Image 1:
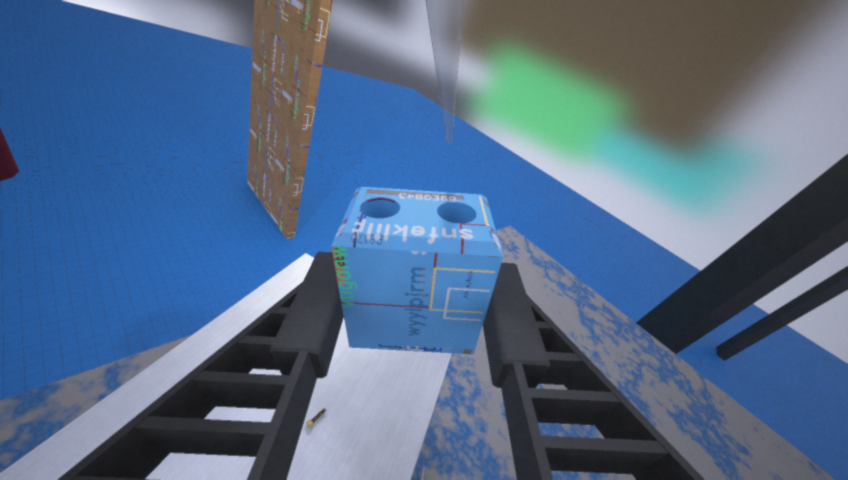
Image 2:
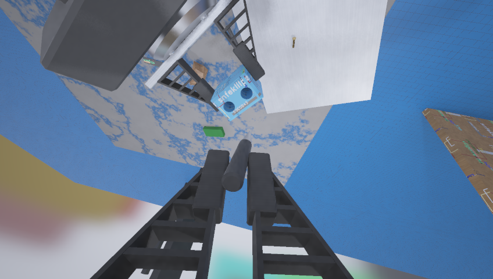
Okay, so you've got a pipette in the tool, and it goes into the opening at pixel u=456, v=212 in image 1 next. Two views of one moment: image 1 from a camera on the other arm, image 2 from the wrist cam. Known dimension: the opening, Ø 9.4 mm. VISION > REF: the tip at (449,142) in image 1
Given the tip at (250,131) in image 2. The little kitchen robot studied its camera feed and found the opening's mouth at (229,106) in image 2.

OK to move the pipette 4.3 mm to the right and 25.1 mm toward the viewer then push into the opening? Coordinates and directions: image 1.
No. Tilt the pipette's rear end 6.2° to the right and 19.8° away from the viewer, pivoting on its tip. Then make that move, and push it straight in.
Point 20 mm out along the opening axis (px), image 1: (469,125)
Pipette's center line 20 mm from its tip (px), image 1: (447,71)
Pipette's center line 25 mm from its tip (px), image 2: (247,139)
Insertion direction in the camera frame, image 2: [0.01, -0.58, 0.82]
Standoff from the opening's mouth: 7.4 mm
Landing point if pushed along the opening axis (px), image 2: (249,127)
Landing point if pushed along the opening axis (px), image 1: (446,166)

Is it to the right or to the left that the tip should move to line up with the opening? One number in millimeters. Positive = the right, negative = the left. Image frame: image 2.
-18.9

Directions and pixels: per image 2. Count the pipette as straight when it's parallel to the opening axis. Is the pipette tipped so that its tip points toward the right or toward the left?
Its tip points toward the right.

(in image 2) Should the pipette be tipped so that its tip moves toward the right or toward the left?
Its tip should move toward the left.
